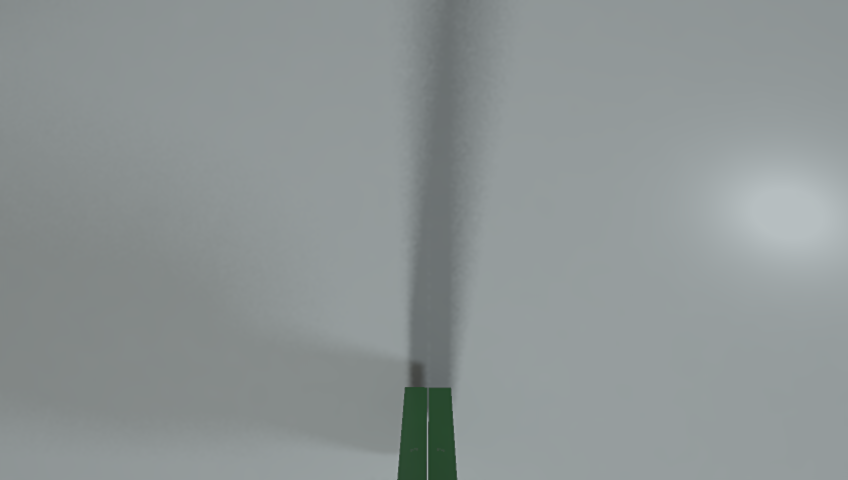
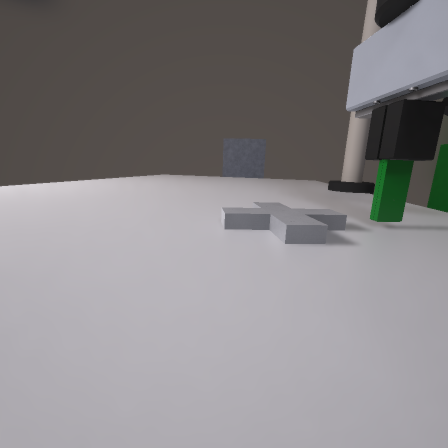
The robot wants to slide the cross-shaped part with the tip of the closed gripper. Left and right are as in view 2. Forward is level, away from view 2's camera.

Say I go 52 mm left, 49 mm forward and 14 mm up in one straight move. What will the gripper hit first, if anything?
Nothing
